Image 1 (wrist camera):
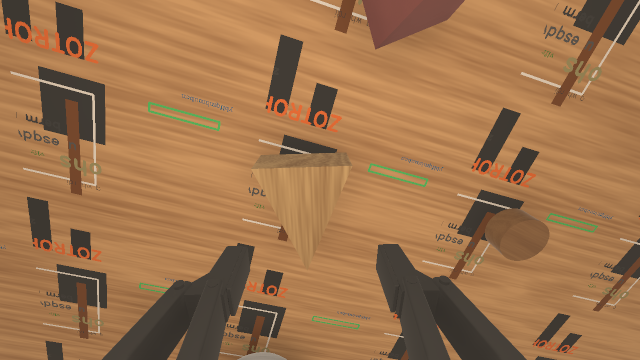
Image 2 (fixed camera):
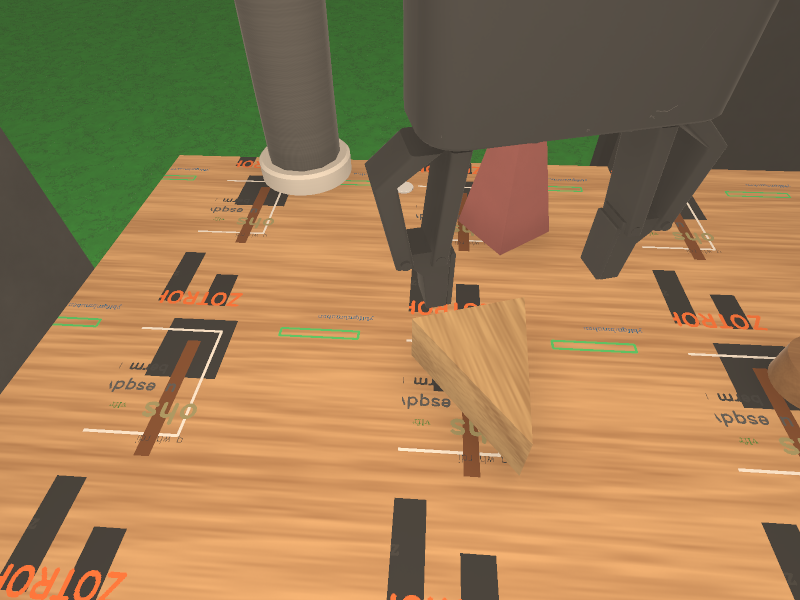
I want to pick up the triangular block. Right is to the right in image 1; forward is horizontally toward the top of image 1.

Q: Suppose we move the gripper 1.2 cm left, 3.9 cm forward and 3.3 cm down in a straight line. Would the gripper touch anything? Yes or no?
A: No
